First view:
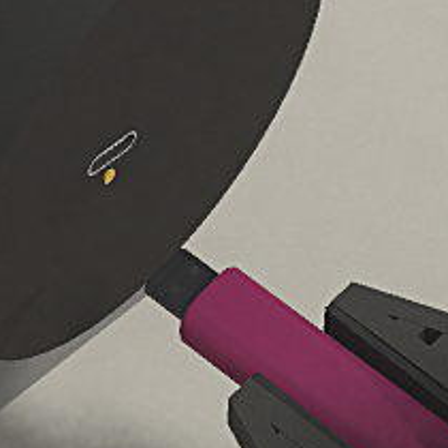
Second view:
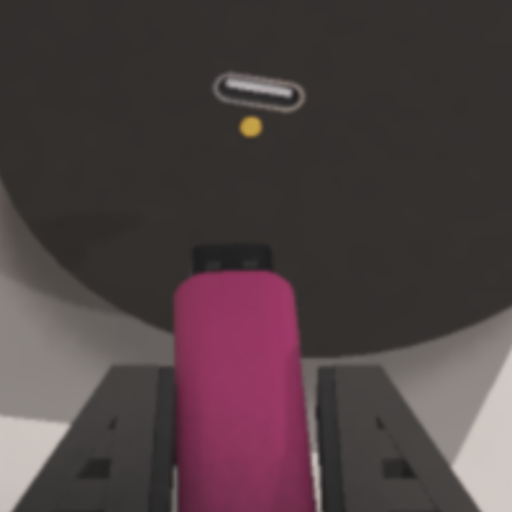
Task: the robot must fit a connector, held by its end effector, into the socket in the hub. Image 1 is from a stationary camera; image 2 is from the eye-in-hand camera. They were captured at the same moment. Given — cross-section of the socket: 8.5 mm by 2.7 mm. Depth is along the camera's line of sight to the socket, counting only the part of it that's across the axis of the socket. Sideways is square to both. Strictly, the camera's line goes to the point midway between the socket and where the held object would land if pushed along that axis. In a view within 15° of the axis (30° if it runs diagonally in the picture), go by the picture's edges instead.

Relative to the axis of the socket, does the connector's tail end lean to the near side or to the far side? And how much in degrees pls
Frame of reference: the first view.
far side, 2°
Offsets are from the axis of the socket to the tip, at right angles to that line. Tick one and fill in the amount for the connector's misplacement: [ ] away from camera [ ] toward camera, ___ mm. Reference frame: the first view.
Away from camera, 8.5 mm
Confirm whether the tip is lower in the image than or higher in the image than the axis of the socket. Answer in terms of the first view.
lower
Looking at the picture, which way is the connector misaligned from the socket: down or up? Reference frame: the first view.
Down
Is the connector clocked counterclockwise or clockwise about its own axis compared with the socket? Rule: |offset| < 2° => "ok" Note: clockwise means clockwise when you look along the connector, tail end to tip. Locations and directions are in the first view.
counterclockwise
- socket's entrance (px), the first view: [112, 153]
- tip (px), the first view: [163, 269]
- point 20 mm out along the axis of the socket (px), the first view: [232, 245]
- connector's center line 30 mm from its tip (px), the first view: [352, 412]
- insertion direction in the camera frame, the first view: [-0.69, -0.49, 0.53]
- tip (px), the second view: [230, 251]
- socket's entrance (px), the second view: [259, 92]
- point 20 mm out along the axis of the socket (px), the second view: [265, 219]
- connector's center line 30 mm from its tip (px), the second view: [246, 496]
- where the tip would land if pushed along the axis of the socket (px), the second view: [229, 179]
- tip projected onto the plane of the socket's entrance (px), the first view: [95, 216]
